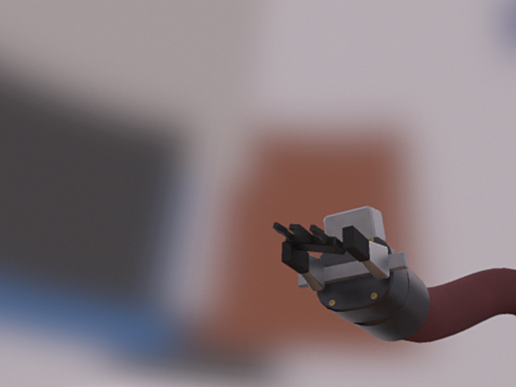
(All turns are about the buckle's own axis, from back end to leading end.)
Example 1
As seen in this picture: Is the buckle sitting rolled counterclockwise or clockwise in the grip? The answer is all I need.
Clockwise
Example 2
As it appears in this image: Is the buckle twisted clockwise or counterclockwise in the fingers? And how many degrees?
Clockwise, 16.9°
